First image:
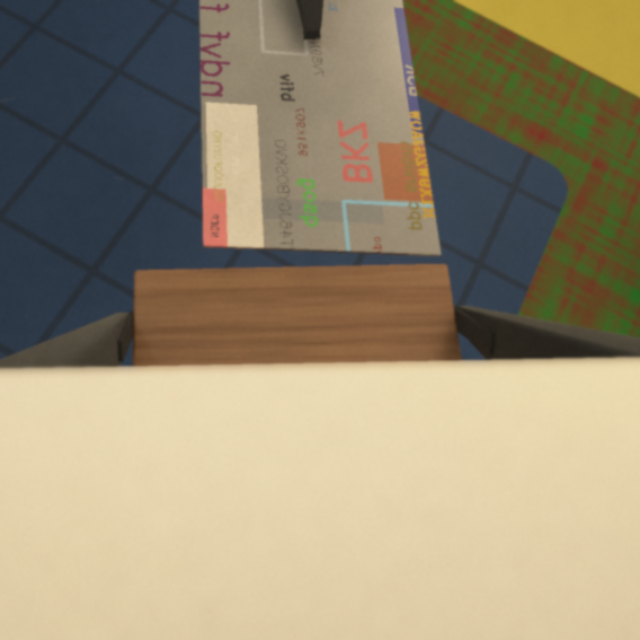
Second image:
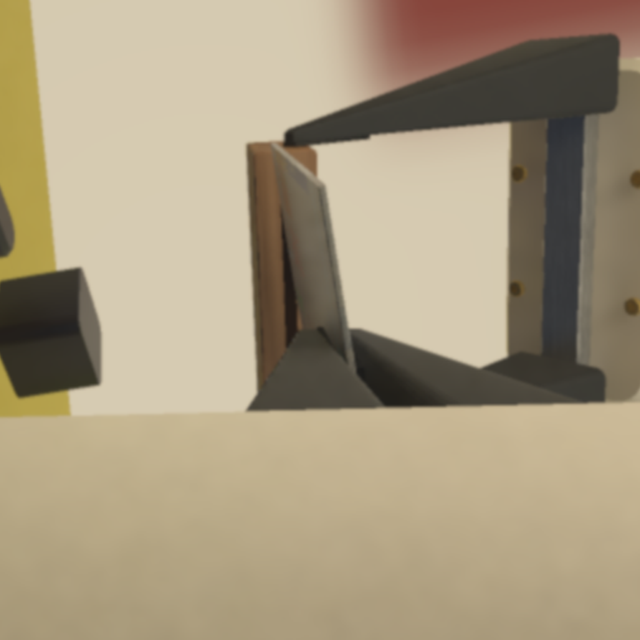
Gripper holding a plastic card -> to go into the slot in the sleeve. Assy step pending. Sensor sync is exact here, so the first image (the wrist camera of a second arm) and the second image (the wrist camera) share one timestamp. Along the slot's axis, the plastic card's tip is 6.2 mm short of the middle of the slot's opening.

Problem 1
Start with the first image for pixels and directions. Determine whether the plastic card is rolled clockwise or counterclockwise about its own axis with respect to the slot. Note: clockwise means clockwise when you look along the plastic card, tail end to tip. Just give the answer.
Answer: counterclockwise

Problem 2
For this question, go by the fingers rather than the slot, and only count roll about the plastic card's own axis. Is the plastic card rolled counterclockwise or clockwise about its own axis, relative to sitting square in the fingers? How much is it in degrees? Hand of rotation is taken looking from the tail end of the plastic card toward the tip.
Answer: 9° counterclockwise
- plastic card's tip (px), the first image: x=324, y=251
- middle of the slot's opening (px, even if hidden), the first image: x=287, y=279
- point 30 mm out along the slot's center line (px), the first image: x=279, y=162
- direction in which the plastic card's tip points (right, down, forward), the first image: [0.01, 0.94, -0.35]
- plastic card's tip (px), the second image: x=295, y=274
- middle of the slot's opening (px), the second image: x=290, y=308
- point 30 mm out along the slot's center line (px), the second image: x=304, y=344
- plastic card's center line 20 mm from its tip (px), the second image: x=304, y=295
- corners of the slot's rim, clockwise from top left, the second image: x=279, y=176, x=292, y=175, x=301, y=432, x=288, y=433
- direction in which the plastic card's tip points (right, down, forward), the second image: [0.00, -0.24, 0.97]
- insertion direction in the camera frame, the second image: [0.00, -0.24, 0.97]
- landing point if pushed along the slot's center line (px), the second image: x=292, y=269
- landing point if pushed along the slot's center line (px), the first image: x=326, y=277
